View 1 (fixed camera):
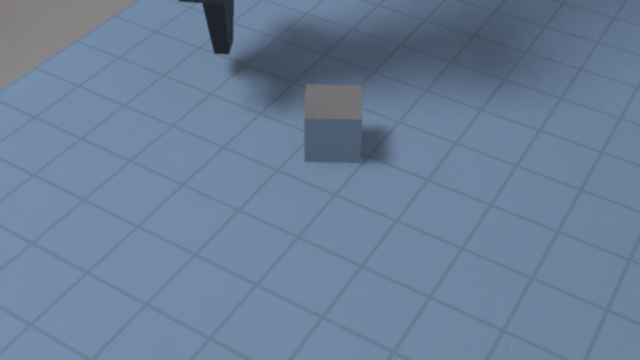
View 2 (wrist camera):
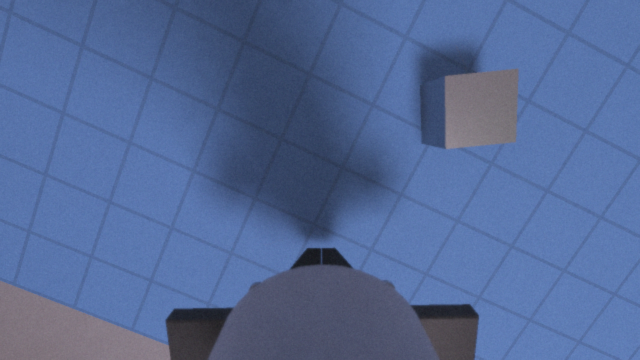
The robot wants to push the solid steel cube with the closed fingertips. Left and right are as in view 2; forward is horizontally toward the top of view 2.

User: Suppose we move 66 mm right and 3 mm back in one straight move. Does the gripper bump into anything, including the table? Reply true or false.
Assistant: false
